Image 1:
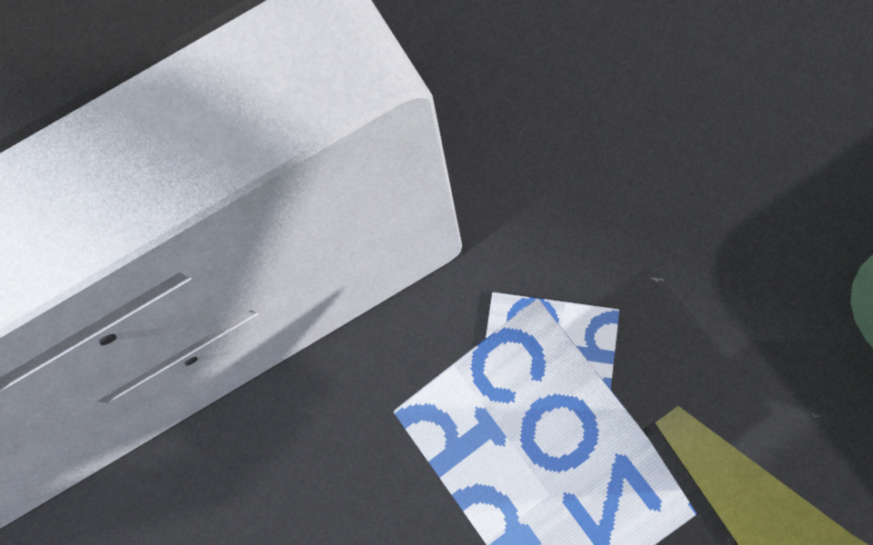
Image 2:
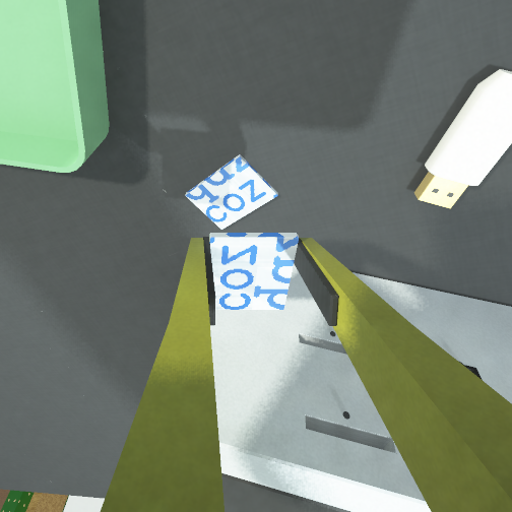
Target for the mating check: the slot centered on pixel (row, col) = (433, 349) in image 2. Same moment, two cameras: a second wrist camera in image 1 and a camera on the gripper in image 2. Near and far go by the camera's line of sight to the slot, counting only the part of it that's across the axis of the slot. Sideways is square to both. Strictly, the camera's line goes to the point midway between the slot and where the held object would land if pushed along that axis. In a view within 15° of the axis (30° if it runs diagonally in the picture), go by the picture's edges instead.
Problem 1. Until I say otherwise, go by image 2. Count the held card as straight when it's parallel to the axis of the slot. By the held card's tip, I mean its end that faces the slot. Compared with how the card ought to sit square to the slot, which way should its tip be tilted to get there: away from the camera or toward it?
Toward it

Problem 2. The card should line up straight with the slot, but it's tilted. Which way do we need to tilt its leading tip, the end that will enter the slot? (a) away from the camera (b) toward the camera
b

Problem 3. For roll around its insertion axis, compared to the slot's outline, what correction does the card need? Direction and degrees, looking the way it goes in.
Clockwise 11°

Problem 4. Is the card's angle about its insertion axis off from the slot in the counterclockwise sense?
Yes.

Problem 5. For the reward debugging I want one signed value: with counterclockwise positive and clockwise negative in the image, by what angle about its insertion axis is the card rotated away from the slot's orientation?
11°

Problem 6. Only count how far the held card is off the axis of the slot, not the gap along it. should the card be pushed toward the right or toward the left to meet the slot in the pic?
toward the right

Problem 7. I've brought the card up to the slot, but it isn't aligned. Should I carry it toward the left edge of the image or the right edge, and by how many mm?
The right edge, 39.9 mm

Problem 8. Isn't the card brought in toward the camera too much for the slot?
No

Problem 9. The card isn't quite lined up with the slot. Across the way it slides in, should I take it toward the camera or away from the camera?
toward

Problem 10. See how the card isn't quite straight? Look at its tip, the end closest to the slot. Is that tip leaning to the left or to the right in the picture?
Right

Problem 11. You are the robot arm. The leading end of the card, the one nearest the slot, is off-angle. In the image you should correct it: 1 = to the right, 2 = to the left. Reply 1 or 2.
2
